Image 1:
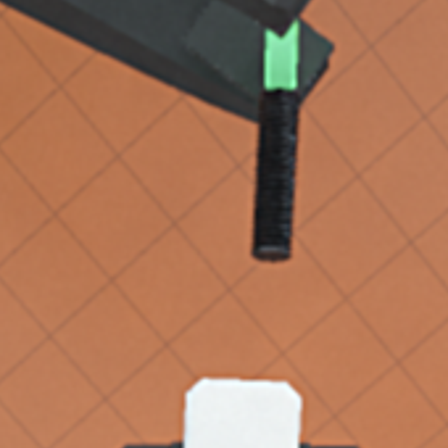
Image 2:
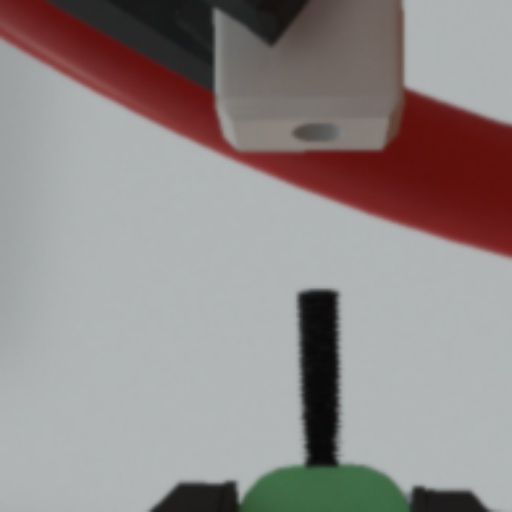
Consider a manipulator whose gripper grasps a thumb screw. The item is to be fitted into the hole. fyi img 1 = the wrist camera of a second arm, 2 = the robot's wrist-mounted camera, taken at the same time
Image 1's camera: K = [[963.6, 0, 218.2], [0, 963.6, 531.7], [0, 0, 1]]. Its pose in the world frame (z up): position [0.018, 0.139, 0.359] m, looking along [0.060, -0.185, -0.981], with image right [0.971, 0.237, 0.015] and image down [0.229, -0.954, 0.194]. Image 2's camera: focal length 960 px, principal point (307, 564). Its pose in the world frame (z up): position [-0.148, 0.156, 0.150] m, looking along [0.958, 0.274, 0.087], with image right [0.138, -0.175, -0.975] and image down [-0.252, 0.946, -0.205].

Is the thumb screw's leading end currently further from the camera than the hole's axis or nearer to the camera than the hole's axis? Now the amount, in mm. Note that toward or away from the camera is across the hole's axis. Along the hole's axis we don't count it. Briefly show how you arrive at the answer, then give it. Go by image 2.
Image 2: tip at (318, 292), hole at (317, 132)
Image 1: tip at (271, 256), hole at (241, 394)
Let g be the gap along the axis, d the offset away from image 2's camera, and s the offset to the right in image 2
s ≈ -0.3 mm
In image 2 it looks 25.8 mm out along the axis: 0.94 g + 0.34 d = 25.8
In image 1 it looks 4.1 mm across the axis (right is positive): 1.0 d + 0.05 s = 4.1
Solving: g = 26.0 mm, d = 4.1 mm
Answer: Further, 4.1 mm
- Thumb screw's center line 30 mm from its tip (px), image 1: (279, 97)
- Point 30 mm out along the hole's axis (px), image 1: (250, 234)
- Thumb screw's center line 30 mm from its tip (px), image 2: (322, 463)
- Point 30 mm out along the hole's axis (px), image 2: (319, 312)
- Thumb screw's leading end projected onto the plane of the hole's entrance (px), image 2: (316, 141)
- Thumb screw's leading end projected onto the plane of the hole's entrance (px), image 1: (263, 395)
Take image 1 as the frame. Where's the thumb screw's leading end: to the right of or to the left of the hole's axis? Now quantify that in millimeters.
Right, 4.1 mm
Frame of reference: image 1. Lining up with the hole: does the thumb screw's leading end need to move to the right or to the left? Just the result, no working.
Left
